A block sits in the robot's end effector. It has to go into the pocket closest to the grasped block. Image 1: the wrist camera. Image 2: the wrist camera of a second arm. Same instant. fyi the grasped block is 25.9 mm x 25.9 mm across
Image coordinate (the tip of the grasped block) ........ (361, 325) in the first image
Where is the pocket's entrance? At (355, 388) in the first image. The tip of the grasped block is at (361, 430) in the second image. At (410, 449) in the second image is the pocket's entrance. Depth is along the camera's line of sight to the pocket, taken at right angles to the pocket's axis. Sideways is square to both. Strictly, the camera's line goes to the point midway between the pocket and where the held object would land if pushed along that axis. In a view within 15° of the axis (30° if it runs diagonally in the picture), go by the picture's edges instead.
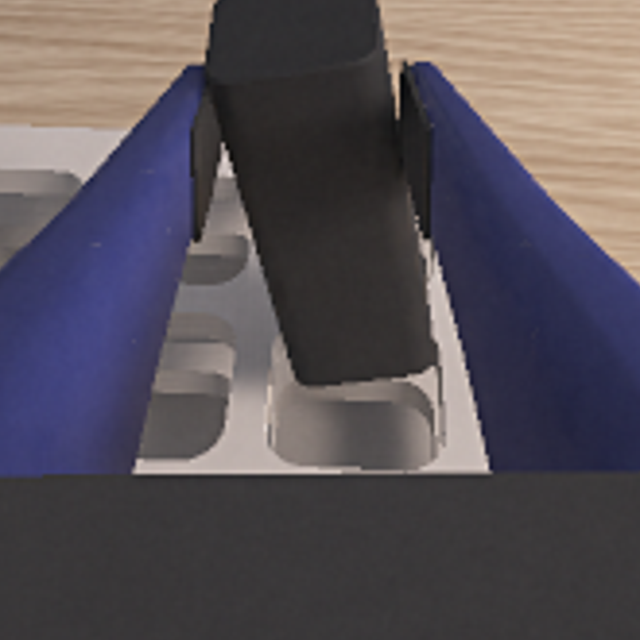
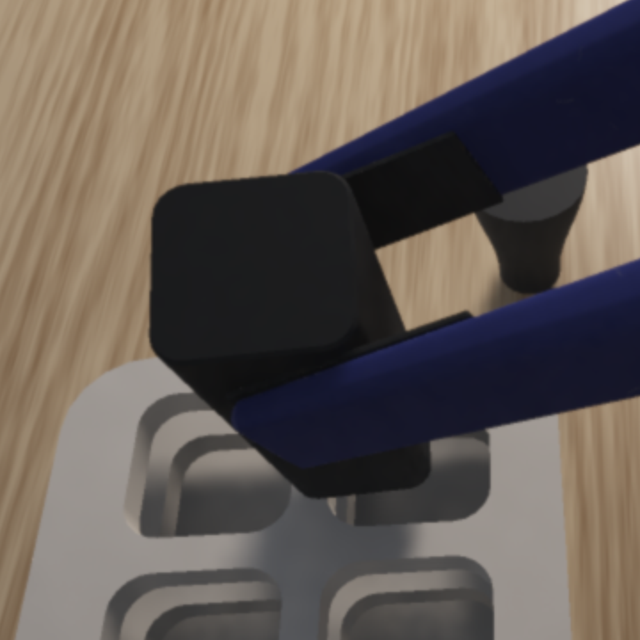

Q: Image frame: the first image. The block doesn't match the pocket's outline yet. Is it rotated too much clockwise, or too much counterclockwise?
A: It's rotated too much counterclockwise.
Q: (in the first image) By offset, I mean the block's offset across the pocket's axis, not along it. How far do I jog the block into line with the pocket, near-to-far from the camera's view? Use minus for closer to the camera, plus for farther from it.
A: -8.2 mm
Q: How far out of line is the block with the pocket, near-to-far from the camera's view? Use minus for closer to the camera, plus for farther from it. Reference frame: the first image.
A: +8.2 mm
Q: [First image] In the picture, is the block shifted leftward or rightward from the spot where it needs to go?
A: It's shifted rightward.
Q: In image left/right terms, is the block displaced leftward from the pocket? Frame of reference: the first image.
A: No
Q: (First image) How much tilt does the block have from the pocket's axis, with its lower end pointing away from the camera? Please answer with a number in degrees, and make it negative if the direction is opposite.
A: -1
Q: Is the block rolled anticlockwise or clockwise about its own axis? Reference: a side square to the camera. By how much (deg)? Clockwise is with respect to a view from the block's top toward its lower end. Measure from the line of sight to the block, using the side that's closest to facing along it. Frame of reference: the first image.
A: 8 degrees clockwise
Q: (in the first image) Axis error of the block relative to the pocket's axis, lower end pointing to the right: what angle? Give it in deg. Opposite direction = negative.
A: 10
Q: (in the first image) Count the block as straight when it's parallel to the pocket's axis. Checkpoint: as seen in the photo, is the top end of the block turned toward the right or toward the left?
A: left
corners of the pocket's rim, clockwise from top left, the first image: (276, 315), (438, 321), (447, 473), (260, 464)
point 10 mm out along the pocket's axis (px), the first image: (356, 354)
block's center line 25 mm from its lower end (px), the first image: (340, 230)
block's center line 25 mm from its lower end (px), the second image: (332, 384)
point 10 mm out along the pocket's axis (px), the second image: (402, 426)
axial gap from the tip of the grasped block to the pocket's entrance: 7.8 mm
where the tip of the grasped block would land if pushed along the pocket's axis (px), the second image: (368, 448)
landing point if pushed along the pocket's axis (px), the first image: (360, 351)
